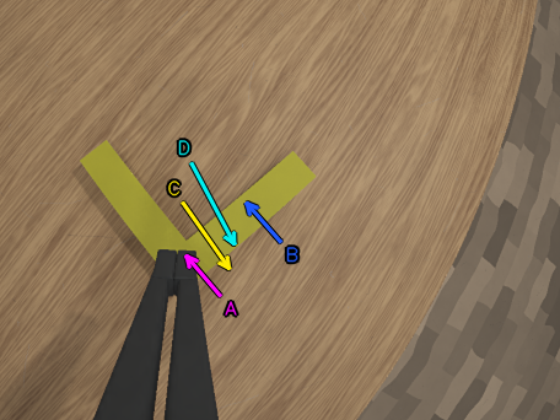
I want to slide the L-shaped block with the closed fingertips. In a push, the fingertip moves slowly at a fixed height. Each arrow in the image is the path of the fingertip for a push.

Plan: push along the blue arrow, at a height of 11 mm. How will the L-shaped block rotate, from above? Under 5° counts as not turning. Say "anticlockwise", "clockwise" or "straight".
anticlockwise
